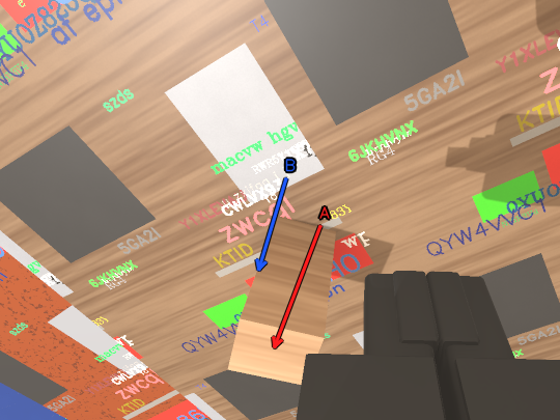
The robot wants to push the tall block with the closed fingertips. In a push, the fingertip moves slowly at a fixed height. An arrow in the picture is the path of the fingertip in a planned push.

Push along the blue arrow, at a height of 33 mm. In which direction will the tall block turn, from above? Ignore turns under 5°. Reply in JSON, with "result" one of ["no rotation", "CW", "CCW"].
{"result": "CCW"}
